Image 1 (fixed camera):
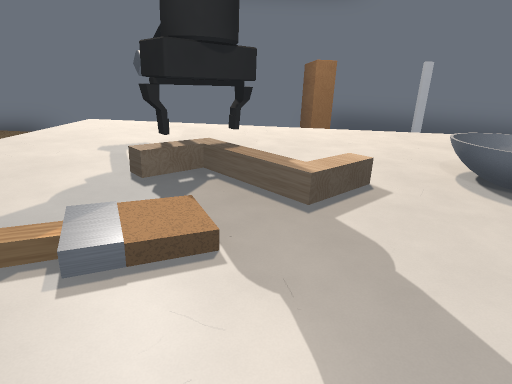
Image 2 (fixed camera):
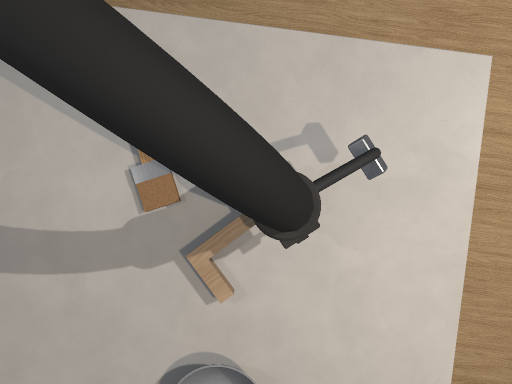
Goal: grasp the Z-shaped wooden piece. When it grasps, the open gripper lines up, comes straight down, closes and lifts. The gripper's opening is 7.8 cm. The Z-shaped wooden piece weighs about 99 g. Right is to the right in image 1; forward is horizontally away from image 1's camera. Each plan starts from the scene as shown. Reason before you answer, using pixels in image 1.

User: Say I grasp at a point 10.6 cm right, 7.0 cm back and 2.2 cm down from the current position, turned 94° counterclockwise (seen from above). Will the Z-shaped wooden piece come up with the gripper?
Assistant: Open fingertips: (278, 164) and (351, 183)
Their height above the table: 1.0 cm
Way in: clear.
The fingers overlap it by 1.4 cm from their tips.
Width at the pads: 2.4 cm
Once gripped, the pads press on it head-on.
Weight: about 99 g
Center of mass: (249, 164), 7.3 cm horizontally from the middle of where it's gripped
The pads can hold that.
Answer: Yes.

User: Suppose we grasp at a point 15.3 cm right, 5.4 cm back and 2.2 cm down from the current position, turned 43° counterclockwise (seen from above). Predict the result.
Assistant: Open fingertips: (367, 183) and (353, 161)
Their height above the table: 0.9 cm
Way in: clear.
The fingers overlap it by 1.5 cm from their tips.
They meet a corner or a slope.
That's too steep for friction to hold.
Answer: It slips out as the fingers close.

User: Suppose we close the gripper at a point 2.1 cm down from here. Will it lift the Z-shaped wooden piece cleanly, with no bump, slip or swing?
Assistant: Open fingertips: (167, 154) and (231, 147)
Their height above the table: 1.0 cm
Way in: a finger hits the Z-shaped wooden piece at (168, 141).
Answer: No

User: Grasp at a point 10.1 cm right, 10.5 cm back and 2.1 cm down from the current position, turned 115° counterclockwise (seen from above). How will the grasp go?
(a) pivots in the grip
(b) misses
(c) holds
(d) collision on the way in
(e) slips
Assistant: Open fingertips: (265, 176) and (364, 192)
Their height above the table: 1.0 cm
Way in: a finger hits the Z-shaped wooden piece at (268, 158).
Answer: d

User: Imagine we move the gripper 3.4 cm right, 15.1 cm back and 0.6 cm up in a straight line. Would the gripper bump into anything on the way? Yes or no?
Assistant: Path of the gripper's tip: (201, 131) to (219, 159)
Height above the table: 3.1 cm to 3.7 cm
Nothing is in the way.
Answer: No

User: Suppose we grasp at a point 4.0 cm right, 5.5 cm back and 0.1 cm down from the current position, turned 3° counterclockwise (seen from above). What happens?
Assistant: Open fingertips: (200, 147) and (268, 139)
Their height above the table: 3.0 cm
Way in: clear.
Between the pads: nothing. They close 0.6 cm short of it.
Answer: The fingers miss it, and close on air.
